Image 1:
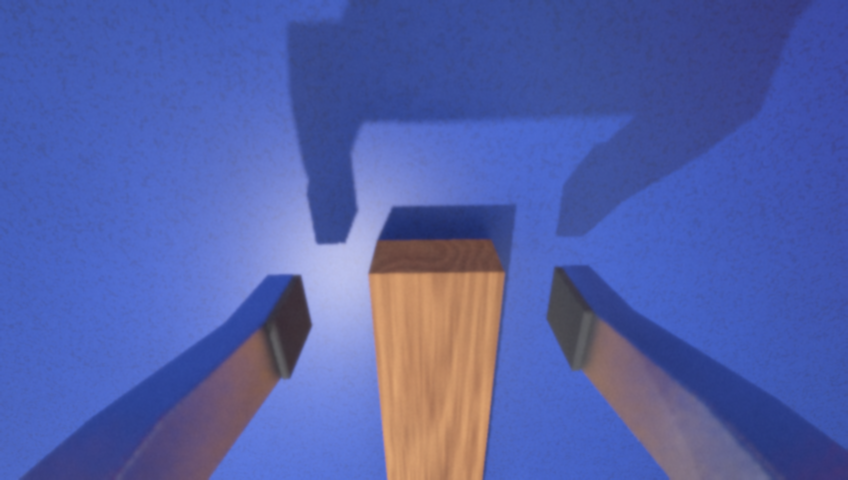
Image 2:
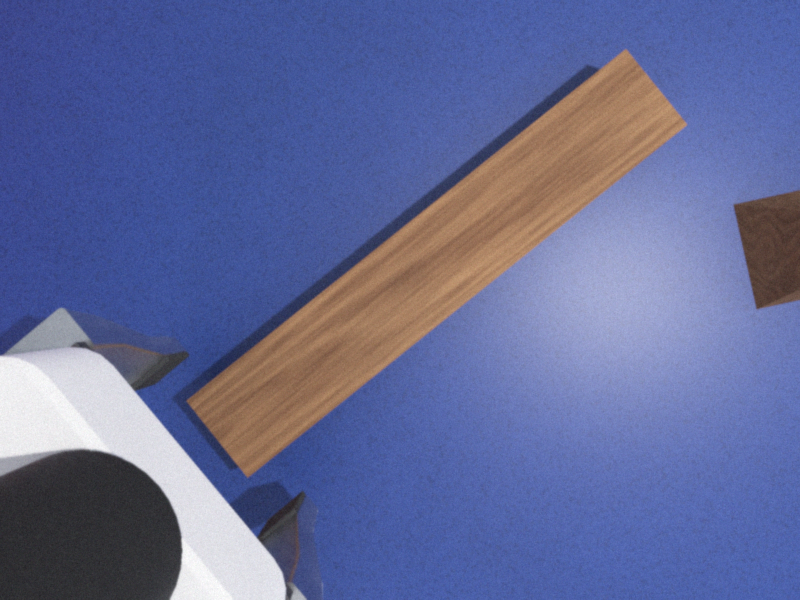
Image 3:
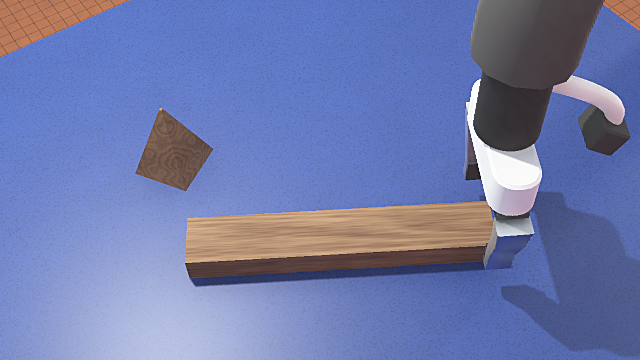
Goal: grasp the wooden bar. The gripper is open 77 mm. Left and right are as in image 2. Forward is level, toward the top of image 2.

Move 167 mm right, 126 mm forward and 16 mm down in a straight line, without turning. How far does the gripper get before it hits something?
All the way
